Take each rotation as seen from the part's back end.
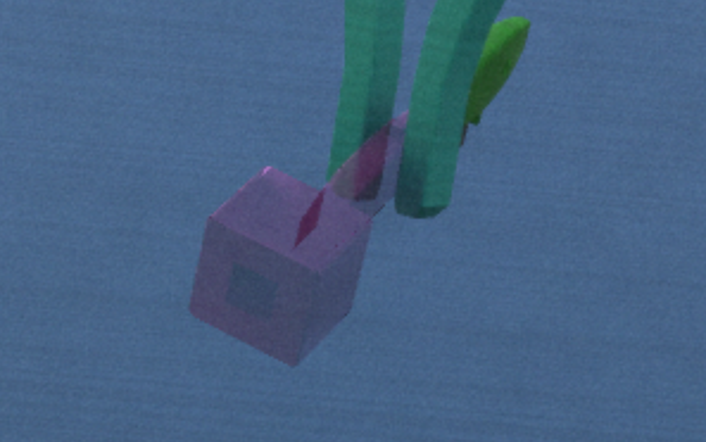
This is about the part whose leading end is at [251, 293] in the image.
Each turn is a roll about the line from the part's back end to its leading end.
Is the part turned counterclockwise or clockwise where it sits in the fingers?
Counterclockwise
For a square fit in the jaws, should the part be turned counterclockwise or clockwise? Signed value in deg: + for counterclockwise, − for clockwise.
-18.6
